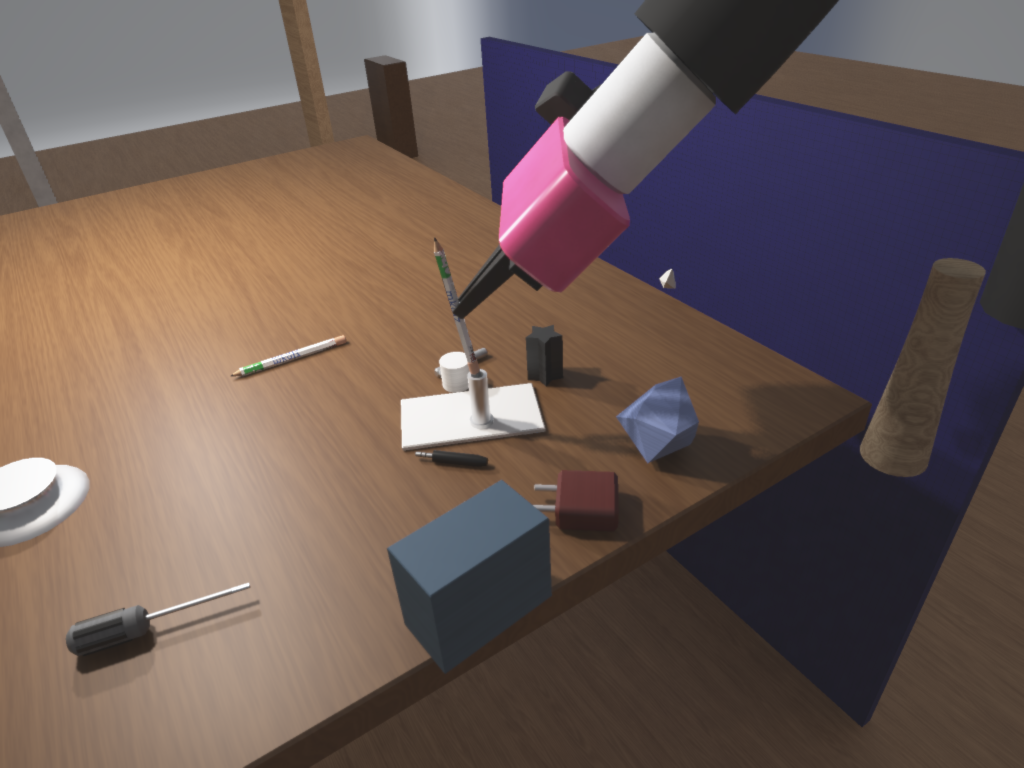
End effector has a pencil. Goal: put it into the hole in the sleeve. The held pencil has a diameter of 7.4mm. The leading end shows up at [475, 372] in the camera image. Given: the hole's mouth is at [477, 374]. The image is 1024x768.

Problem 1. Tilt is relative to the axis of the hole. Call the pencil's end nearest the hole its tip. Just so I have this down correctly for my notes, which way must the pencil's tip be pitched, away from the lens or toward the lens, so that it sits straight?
Away

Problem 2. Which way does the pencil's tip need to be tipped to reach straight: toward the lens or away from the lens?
Away from the lens, by 4°.

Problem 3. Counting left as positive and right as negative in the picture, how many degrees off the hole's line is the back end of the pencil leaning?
10°

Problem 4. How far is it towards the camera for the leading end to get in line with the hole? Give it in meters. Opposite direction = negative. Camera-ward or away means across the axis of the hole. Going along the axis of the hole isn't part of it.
0.0005

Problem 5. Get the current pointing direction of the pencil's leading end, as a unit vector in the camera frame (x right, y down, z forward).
[0.23, 0.83, 0.52]

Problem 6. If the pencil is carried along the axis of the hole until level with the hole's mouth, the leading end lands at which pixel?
[475, 374]
